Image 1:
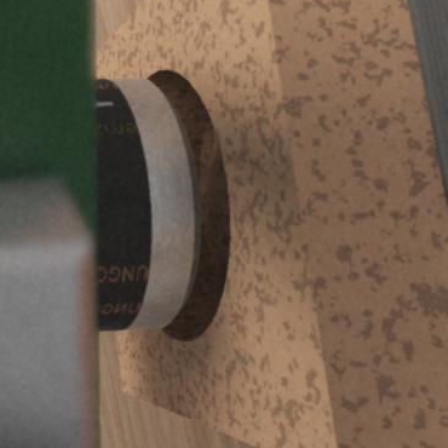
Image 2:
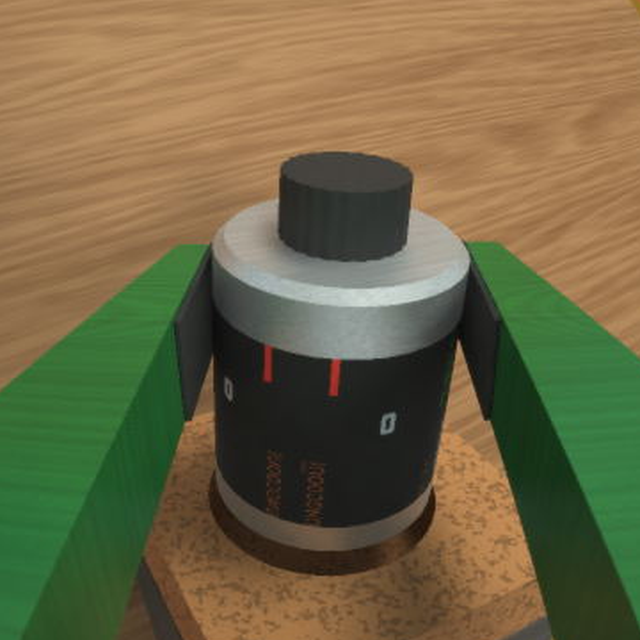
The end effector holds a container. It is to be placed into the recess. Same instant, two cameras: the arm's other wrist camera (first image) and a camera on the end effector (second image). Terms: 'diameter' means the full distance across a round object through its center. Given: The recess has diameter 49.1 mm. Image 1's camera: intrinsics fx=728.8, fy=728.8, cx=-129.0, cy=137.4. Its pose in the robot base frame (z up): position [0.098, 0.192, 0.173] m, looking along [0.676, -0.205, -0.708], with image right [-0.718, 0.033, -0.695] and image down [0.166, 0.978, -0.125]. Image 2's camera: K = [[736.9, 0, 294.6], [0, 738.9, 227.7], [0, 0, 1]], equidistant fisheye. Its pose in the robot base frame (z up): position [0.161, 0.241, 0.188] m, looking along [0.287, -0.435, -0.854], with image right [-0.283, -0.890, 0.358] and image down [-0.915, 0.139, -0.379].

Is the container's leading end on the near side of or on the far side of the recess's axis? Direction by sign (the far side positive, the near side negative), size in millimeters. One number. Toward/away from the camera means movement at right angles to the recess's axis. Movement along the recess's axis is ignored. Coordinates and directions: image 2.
1.2

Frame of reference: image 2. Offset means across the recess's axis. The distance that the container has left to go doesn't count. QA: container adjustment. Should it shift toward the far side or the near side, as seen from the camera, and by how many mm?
Near side, 1.2 mm

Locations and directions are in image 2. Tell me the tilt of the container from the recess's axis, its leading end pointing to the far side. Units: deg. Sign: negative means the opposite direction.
0.1
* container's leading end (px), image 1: (150, 201)
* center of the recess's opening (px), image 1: (165, 203)
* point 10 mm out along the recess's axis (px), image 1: (110, 205)
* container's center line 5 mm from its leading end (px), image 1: (123, 202)
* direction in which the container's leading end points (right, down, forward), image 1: [1.00, -0.04, 0.00]
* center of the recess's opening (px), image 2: (322, 491)
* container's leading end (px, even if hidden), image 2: (323, 480)
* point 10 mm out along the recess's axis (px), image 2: (325, 456)
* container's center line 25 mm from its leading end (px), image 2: (331, 385)
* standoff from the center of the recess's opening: 2.2 mm
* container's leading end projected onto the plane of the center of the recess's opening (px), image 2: (322, 487)
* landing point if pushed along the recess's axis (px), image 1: (162, 200)

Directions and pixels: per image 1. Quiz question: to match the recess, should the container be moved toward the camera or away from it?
Toward it

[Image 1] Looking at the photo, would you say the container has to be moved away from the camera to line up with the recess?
No
